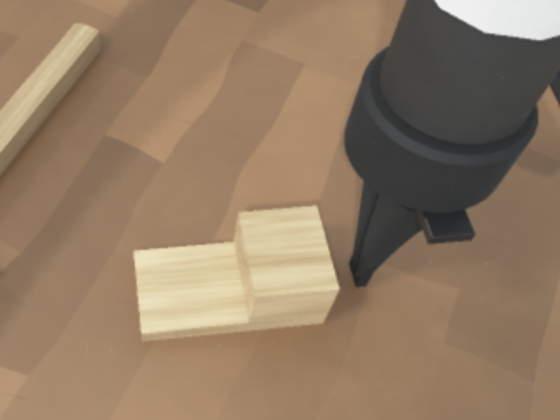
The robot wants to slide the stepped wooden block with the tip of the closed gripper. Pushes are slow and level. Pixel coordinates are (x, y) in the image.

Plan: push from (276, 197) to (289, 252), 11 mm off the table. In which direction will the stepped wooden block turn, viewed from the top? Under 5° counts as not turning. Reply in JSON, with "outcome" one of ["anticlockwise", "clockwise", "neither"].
{"outcome": "clockwise"}
